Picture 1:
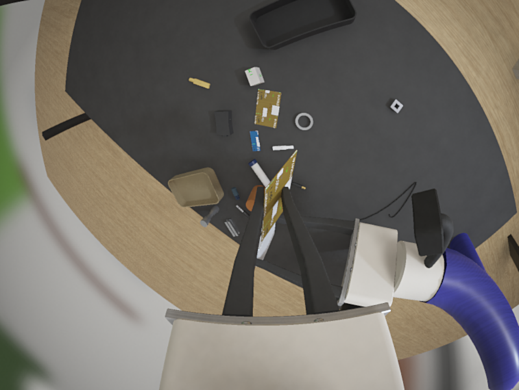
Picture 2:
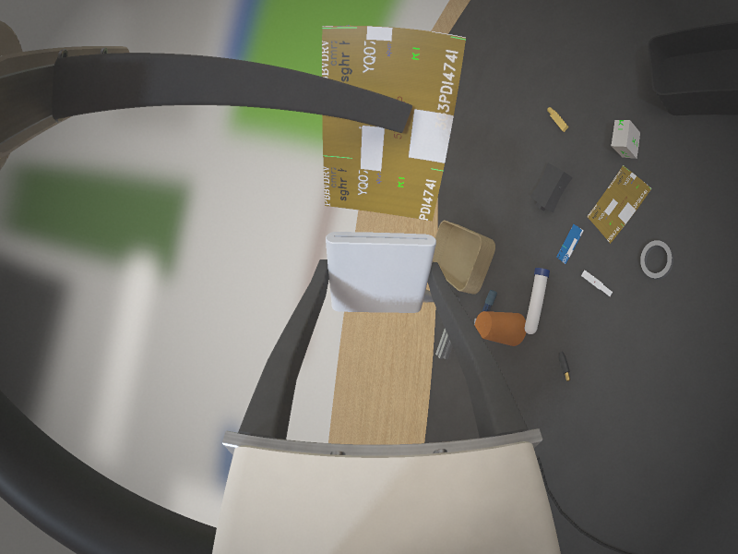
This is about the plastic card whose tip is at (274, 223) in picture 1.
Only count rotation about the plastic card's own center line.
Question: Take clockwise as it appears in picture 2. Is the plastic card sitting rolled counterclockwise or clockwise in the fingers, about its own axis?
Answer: clockwise
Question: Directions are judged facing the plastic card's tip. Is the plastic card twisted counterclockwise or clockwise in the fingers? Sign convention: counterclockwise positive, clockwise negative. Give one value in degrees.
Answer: 32
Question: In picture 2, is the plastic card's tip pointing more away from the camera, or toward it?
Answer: away
